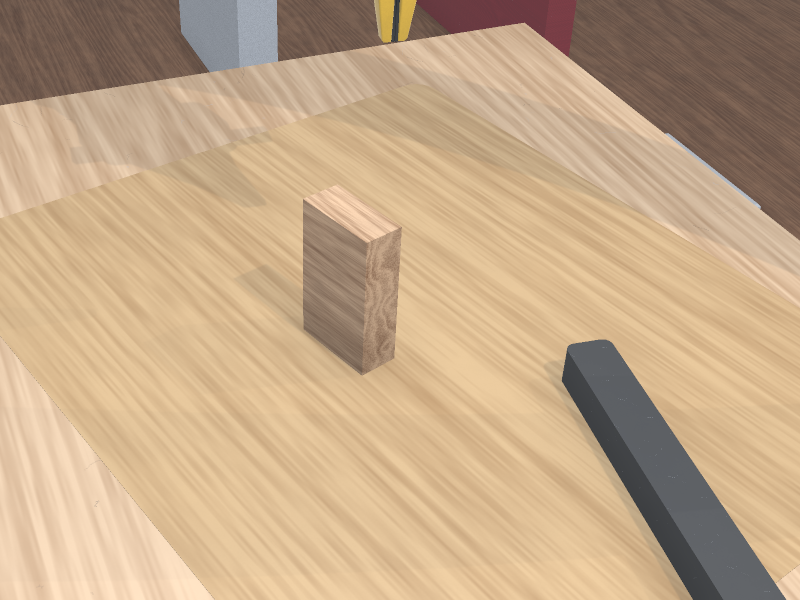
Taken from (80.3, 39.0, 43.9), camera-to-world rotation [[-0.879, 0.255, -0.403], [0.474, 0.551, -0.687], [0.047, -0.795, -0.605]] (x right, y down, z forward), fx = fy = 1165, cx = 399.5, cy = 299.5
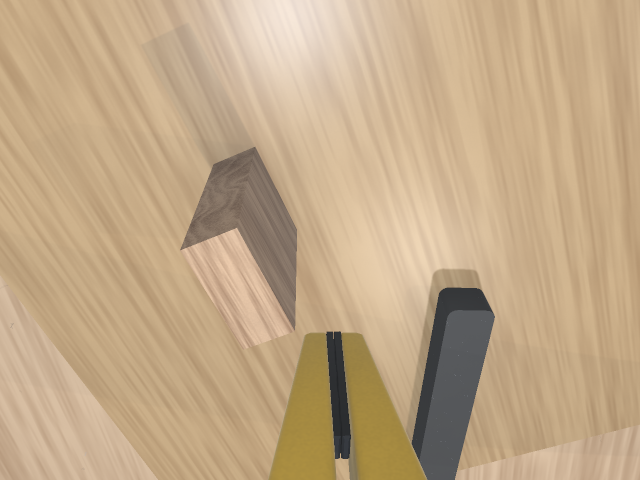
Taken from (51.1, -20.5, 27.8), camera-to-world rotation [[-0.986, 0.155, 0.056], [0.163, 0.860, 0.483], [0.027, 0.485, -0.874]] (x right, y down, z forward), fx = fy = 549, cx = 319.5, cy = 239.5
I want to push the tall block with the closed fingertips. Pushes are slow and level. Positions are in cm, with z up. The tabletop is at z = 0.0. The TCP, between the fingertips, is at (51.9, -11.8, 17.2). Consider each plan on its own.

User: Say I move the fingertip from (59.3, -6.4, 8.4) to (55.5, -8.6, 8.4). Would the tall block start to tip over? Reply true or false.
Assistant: true

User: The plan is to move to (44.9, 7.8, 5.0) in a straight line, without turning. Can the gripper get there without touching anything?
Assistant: Yes.

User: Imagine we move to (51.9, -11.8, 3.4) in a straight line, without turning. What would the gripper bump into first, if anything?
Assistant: Nothing
